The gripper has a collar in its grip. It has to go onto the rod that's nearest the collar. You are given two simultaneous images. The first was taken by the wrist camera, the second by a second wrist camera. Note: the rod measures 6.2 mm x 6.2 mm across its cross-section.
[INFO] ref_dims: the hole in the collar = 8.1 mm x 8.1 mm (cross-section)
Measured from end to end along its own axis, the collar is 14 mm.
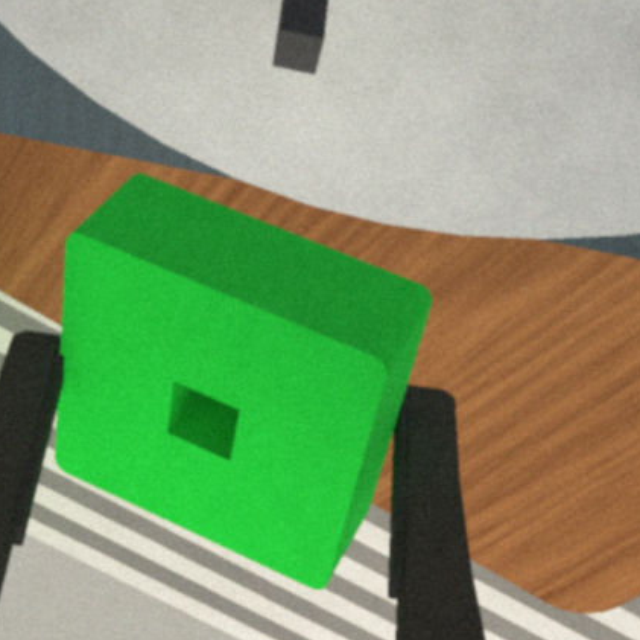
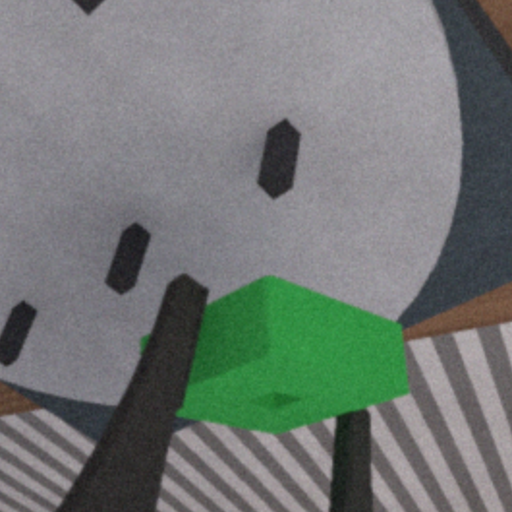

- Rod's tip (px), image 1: (298, 52)
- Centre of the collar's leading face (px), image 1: (255, 351)
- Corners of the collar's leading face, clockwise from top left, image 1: (131, 167), (436, 288), (367, 517), (110, 401)
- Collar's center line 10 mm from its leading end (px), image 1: (218, 400)
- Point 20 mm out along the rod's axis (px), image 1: (286, 144)
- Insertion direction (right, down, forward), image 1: [0.11, -0.76, 0.64]
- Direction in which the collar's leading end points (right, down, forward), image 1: [0.44, -0.57, 0.70]
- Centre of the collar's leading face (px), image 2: (271, 331)
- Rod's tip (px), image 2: (274, 186)
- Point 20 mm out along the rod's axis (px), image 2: (264, 241)
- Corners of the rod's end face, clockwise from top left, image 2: (256, 183), (276, 171), (292, 188), (273, 200)
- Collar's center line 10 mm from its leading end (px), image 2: (273, 380)
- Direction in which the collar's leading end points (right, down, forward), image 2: [-0.06, -0.94, 0.34]
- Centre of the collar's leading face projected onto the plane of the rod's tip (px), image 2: (295, 172)
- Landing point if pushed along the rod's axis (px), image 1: (289, 89)
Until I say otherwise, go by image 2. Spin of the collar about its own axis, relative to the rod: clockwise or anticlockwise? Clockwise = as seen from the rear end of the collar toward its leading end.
Anticlockwise
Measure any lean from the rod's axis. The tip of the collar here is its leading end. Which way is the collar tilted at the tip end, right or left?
Left
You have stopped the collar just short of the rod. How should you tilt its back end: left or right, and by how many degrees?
Left, 11°
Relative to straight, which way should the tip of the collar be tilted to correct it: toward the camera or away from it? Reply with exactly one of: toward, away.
away
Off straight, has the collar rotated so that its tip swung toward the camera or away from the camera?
Toward the camera
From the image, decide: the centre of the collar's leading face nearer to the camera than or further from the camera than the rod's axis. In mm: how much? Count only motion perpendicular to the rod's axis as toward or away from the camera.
Nearer, 4.9 mm
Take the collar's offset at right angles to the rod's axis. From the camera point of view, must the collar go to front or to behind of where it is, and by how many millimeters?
To behind, 4.9 mm
